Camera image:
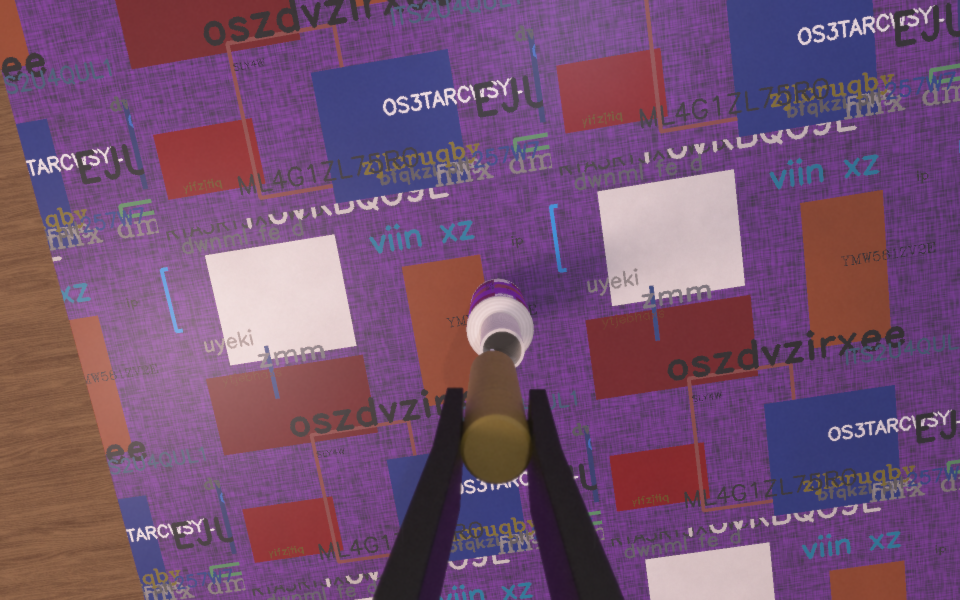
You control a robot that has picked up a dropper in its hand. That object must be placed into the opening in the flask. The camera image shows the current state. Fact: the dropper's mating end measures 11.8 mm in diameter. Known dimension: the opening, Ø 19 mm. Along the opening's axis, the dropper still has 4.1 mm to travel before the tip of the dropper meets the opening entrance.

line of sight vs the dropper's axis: 12.5°
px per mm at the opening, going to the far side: 2.0
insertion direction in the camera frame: [0.01, -0.13, 0.99]
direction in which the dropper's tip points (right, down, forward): [0.01, -0.09, 1.00]
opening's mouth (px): [502, 350]
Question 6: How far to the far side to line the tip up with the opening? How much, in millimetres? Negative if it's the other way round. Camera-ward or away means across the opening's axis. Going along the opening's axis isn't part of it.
1
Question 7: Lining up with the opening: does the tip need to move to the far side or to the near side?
far side
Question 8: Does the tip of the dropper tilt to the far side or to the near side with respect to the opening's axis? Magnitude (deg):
far side, 2.8°
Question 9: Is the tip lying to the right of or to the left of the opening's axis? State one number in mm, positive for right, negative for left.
-5
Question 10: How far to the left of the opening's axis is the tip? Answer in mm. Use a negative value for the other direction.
5
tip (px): [492, 351]
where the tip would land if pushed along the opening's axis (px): [492, 348]
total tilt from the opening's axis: 2.8°
